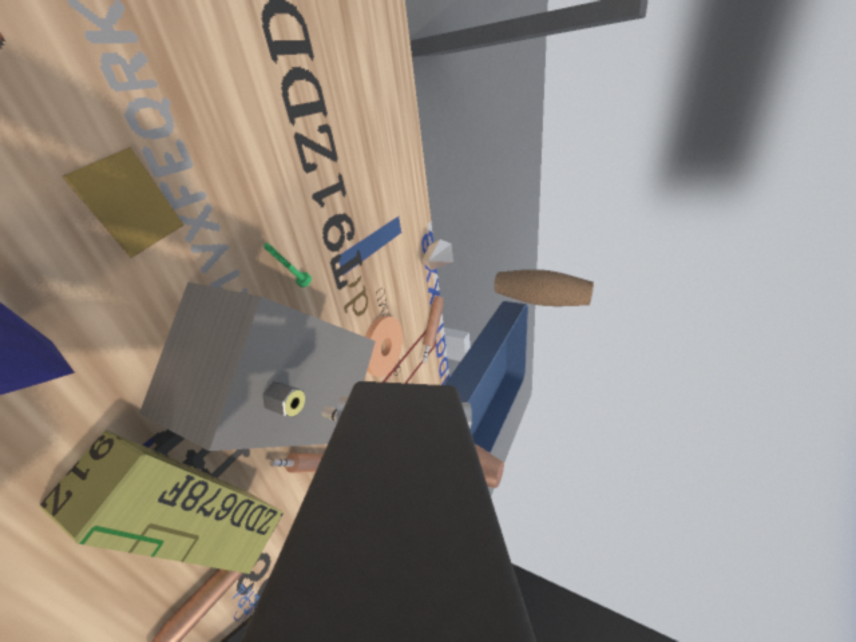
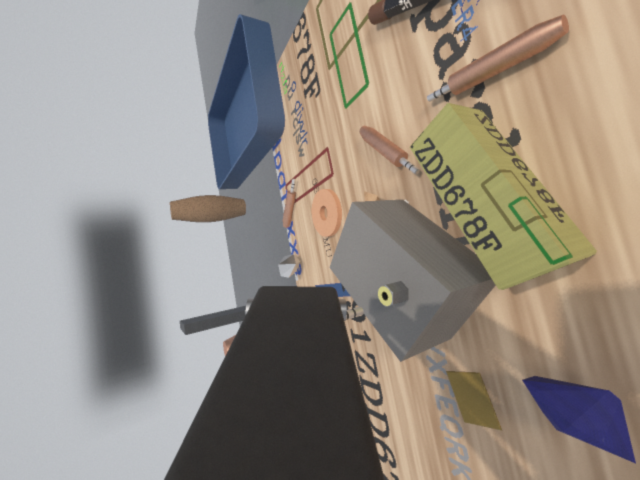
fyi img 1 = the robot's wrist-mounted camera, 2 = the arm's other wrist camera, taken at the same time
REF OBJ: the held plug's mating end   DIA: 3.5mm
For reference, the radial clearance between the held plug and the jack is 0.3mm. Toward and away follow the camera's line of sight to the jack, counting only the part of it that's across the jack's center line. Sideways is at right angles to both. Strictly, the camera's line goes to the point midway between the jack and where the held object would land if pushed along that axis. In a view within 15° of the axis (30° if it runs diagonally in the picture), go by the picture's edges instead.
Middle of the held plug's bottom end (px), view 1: (324, 410)
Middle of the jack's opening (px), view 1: (295, 403)
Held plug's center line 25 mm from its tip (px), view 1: (394, 436)
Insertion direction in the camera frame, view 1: [-0.87, -0.17, 0.46]
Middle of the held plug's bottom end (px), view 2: (361, 310)
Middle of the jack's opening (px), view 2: (384, 296)
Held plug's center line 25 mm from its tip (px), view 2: (307, 326)
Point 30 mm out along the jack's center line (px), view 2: (326, 312)
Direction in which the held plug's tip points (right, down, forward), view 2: [0.86, -0.11, 0.50]
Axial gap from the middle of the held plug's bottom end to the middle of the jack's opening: 14.3 mm
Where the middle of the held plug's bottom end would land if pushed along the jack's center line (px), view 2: (387, 302)
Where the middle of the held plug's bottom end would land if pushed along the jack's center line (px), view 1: (290, 398)

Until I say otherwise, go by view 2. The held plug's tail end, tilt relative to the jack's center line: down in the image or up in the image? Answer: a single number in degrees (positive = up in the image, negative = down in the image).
0

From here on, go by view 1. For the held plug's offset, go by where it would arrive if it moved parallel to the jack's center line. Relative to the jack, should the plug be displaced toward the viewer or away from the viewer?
Away from the viewer

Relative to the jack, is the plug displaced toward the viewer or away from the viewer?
Toward the viewer
